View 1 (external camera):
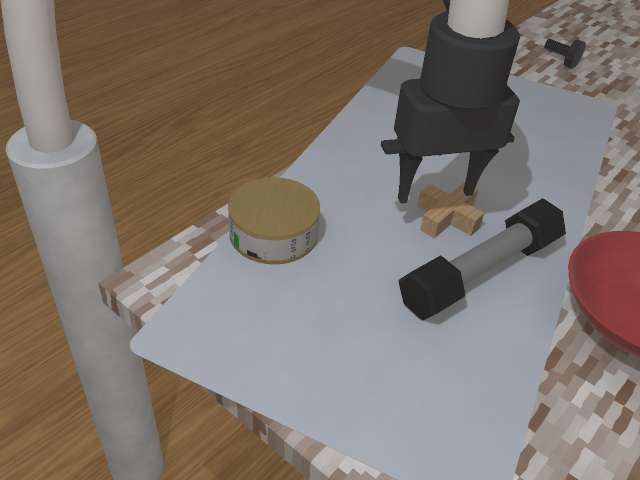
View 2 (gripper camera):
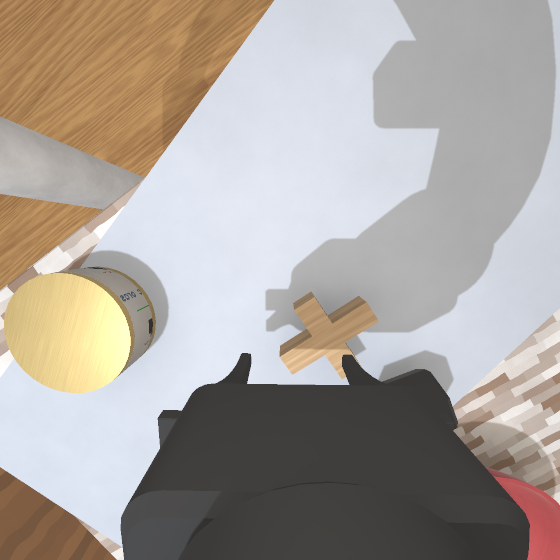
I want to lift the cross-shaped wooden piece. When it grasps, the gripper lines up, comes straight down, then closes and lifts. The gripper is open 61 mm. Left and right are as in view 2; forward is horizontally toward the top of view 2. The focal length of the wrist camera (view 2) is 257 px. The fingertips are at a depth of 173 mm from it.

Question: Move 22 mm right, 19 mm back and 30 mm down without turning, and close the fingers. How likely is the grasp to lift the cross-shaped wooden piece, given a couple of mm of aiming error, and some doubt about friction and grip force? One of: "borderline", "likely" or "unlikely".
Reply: borderline

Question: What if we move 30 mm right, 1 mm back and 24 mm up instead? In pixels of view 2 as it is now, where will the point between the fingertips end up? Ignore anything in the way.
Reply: [350, 381]

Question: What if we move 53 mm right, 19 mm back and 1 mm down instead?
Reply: [373, 385]
